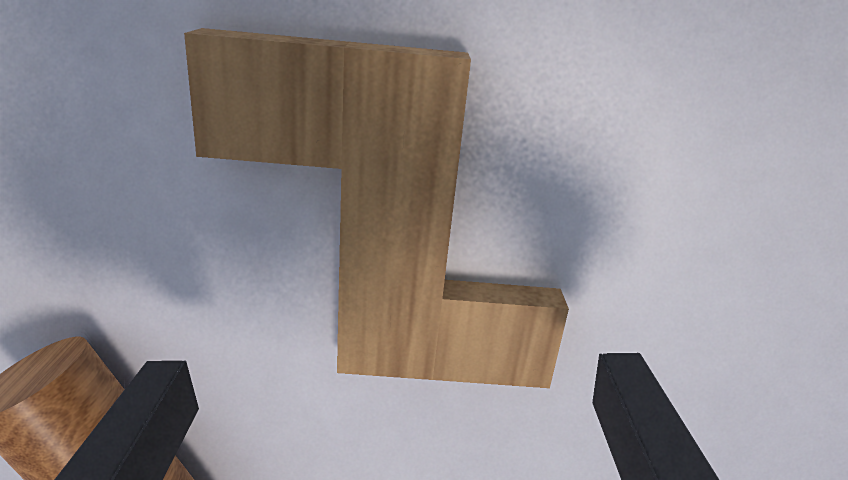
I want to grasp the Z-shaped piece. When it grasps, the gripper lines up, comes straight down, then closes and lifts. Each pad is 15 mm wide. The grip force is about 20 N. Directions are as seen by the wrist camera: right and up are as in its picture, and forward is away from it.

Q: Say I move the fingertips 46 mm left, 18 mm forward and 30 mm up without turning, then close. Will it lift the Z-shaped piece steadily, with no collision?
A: No

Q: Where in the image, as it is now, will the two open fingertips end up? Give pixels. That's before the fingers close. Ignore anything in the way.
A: (49, 257) and (402, 250)
